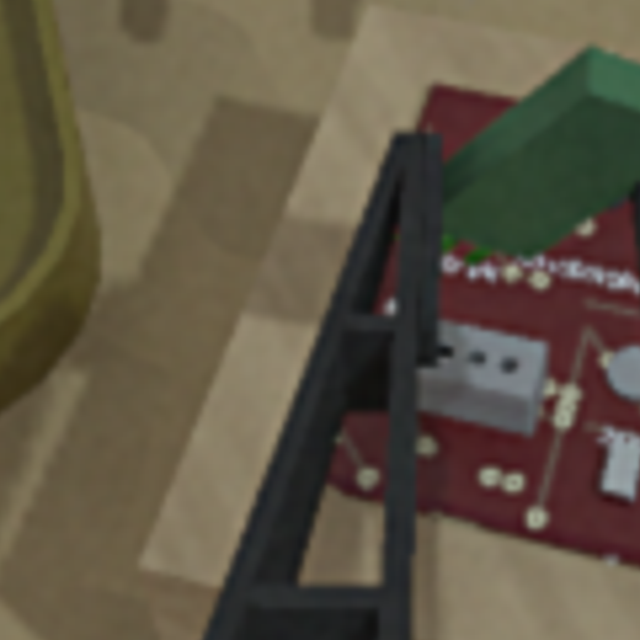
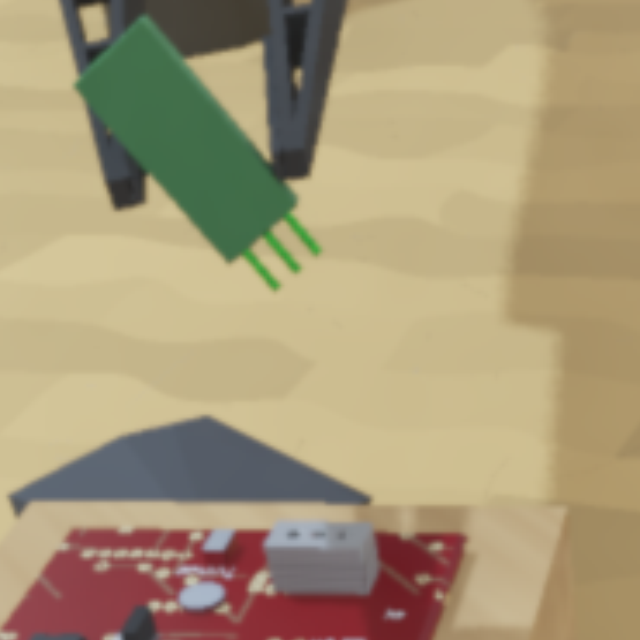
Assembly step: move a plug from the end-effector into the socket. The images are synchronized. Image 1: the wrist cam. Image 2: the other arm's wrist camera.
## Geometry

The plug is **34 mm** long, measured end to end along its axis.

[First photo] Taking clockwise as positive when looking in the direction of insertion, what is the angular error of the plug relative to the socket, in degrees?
-15.3°
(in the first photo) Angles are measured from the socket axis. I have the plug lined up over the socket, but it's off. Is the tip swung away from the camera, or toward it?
Away from the camera.
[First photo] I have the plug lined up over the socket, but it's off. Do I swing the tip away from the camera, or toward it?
Toward the camera.
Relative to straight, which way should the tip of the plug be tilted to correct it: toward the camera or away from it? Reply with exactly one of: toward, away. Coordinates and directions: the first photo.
toward
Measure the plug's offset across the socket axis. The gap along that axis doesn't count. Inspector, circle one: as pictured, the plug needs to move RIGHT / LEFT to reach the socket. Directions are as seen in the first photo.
Right
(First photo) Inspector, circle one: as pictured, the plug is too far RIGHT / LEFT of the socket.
Left
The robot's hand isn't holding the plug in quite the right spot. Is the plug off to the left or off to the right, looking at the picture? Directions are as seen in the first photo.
It's off to the left.
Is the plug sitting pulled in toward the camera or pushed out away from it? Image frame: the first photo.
Pulled in toward the camera, 9 mm.
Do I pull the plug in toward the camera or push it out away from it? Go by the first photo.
Push it out away from the camera, 9 mm.
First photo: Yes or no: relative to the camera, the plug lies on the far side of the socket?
No
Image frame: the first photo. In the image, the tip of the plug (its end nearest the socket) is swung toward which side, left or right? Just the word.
left
